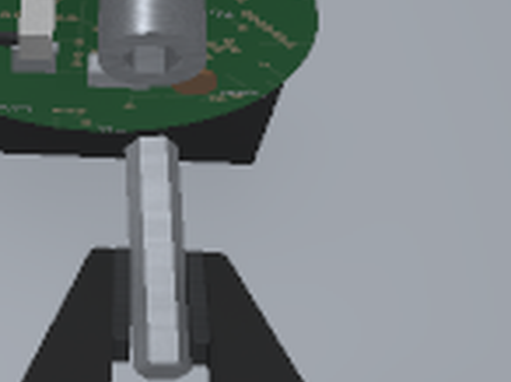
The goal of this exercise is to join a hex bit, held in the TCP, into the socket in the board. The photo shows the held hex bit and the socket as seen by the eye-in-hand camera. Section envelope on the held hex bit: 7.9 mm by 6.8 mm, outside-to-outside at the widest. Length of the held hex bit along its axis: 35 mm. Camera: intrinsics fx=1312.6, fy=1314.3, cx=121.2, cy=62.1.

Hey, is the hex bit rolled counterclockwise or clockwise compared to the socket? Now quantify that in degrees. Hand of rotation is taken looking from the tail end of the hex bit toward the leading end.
Unclear from this view: somewhere between 15° clockwise and 15° counterclockwise. I'd look again from closer, or from another side.
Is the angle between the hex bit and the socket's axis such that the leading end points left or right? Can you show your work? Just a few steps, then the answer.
Leading end at [151, 145]
30 mm back along its center line: [161, 341]
If it were straight, that would be at [150, 342]
The difference has a component of 10.7 px right
At about 7.32 px/mm, that's 10.7 / 7.32 = 1.5 mm
Its tail end leans asin(1.5 / 30) = 3° that way, so its leading end points left
Answer: left
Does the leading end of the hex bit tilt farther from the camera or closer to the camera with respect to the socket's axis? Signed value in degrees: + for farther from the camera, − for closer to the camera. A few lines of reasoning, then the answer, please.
If it were straight, the hex bit would be seen about 64° from end-on
It's seen about 63° from end-on
Its tail end leans 64 - 63 = 1° closer to the camera, so its leading end points farther from the camera
Answer: +1
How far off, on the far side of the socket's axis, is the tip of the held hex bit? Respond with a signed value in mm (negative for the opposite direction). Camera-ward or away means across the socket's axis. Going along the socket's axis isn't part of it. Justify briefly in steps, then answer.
Leading end at [151, 145], socket at [152, 60]
Gap along the axis ≈ 7.3 mm
Pushed straight in, it lands at [151, 101]
Its miss has a component of 41.1 px farther from the camera
Scale that way ≈ 3.32 px/mm
Offset = 41.1 / 3.32 = 12.4 mm
Answer: +12.4
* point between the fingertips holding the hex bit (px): [157, 260]
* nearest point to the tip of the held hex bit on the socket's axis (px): [151, 105]
